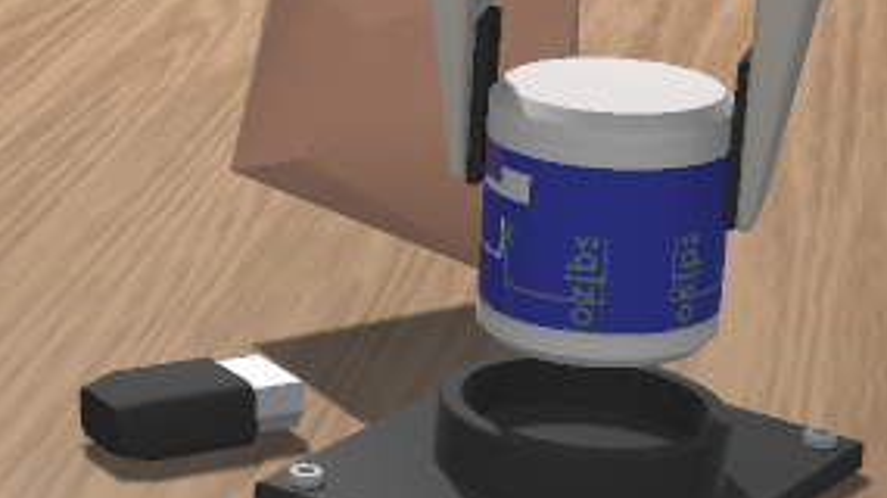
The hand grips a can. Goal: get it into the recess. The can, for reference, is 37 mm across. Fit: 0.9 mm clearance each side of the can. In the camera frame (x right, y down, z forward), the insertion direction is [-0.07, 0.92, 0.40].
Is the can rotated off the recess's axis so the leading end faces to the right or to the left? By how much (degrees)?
3° right

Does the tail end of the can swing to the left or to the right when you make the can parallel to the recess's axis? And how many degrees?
3° right

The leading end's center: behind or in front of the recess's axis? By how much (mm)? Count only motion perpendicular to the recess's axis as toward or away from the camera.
1.4 mm behind

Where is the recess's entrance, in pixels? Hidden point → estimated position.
(585, 401)

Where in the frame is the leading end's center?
(596, 332)

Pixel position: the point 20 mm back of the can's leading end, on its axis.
(605, 206)

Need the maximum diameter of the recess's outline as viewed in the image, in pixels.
252

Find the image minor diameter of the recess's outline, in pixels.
86

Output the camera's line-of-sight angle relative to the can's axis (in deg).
72

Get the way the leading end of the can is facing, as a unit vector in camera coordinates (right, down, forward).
[-0.03, 0.92, 0.38]

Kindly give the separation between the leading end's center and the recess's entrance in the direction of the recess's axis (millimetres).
10.9

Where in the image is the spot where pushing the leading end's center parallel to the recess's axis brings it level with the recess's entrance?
(588, 398)
